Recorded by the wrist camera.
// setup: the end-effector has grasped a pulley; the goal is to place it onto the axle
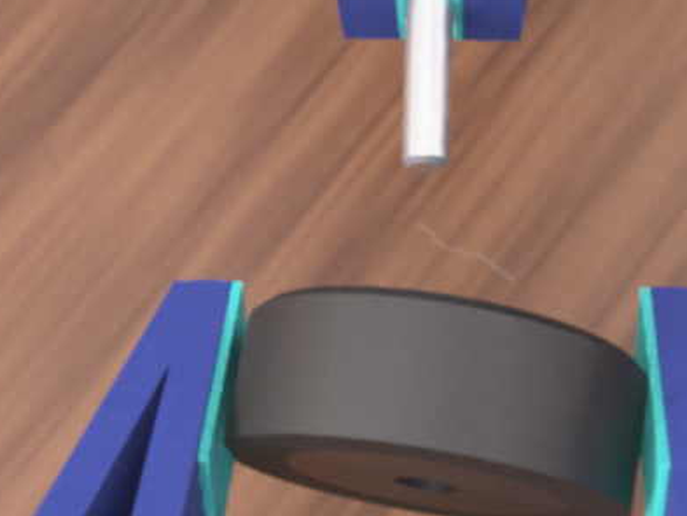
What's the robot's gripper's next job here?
Swing the pulley's tail end 8° right and 2° away from the camera, pivoting on its leading end. Move the pulley 2 mm left and 4 mm toward the camera. Then push it straight on.

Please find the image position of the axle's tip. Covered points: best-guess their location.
(426, 168)

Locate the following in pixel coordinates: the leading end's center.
(450, 345)

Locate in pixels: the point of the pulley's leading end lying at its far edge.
(446, 388)

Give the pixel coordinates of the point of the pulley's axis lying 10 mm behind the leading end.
(426, 482)

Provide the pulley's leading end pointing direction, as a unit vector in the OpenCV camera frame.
[0.16, -0.95, 0.27]

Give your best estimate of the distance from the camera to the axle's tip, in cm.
12.1 cm

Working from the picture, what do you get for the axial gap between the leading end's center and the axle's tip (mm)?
12

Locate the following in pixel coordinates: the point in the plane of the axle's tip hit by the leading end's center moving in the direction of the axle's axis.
(453, 183)
